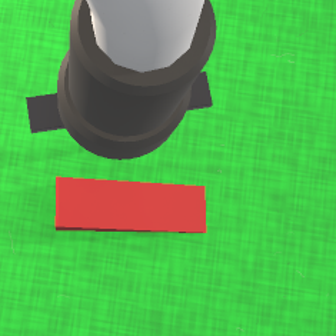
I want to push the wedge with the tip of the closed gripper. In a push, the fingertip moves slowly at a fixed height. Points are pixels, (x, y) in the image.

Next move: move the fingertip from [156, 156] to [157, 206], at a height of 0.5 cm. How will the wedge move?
It slides, and turns clockwise by about 20° (seen from above).
